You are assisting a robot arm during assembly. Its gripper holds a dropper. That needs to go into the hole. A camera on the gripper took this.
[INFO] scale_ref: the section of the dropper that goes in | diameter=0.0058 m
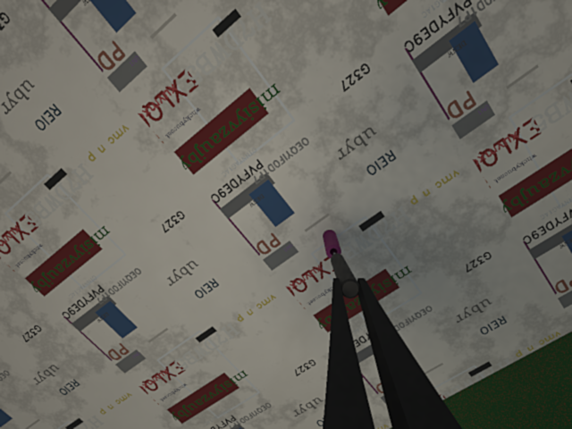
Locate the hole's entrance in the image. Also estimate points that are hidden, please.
(333, 251)
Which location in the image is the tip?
(334, 253)
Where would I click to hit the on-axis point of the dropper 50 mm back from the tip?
(339, 265)
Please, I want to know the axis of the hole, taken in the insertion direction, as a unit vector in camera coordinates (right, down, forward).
[0.02, -0.28, 0.96]
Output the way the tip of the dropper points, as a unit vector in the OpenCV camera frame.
[0.05, -0.04, 1.00]
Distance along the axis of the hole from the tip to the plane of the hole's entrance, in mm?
2.7 mm
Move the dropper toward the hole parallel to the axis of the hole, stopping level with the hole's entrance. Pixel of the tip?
(333, 251)
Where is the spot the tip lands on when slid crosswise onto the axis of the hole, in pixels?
(333, 253)
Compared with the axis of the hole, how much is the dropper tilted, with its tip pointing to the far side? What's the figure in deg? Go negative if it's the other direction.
14
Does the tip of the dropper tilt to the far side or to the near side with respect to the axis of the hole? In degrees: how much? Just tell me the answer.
far side, 14°
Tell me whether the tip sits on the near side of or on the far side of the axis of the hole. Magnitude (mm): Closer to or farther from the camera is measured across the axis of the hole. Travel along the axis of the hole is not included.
far side, 0.2 mm
